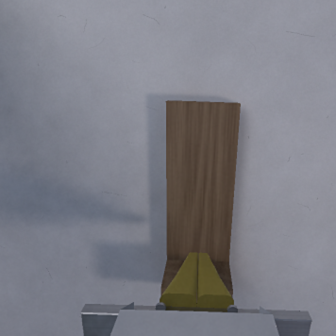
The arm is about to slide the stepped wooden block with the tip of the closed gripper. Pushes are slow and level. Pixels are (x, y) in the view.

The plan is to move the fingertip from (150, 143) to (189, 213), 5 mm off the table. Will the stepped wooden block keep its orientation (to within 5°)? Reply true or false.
false
